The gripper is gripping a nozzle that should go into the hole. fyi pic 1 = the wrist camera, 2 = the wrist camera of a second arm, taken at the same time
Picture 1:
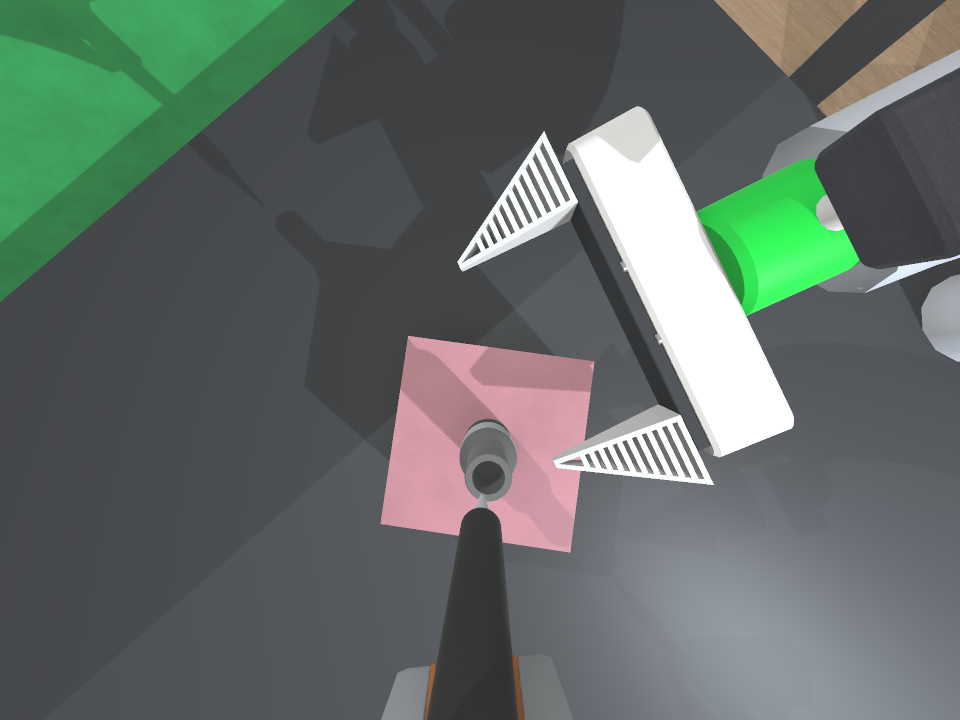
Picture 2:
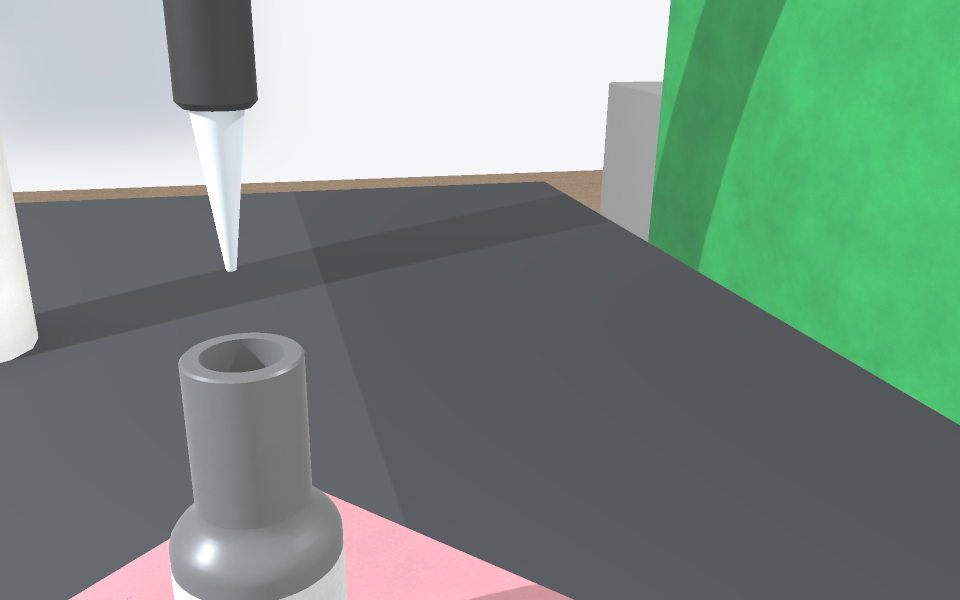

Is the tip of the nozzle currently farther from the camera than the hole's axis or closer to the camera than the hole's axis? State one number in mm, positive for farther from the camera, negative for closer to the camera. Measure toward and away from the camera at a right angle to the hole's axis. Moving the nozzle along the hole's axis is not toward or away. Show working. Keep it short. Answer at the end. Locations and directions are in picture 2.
Picture 2: tip at (231, 269), hole at (242, 354)
Picture 1: tip at (482, 496), hole at (488, 477)
Let g be the gap along the axis, d the offset away from picture 2's camera, and s the offset to the right in picture 2
s ≈ -0.5 mm
In picture 2 it looks 13.0 mm out along the axis: 0.92 g + 0.39 d = 13.0
In picture 1 it looks -2.3 mm across the axis (right is positive): -0.75 d - 0.66 s = -2.3
Solving: g = 12.6 mm, d = 3.5 mm
=> 3.5
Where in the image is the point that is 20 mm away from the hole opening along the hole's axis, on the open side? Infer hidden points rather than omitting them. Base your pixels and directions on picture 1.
(488, 495)
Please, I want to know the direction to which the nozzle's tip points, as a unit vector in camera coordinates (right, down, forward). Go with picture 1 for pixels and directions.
[0.02, 0.04, 1.00]
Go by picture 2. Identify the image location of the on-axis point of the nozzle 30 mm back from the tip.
(213, 64)
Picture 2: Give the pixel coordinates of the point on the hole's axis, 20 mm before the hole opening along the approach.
(231, 228)
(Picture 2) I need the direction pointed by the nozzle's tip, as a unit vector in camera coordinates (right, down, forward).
[-0.02, 0.94, 0.34]
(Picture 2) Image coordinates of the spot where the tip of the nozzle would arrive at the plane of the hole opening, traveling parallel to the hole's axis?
(238, 346)
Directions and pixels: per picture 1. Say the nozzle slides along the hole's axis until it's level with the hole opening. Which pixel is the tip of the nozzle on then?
(482, 484)
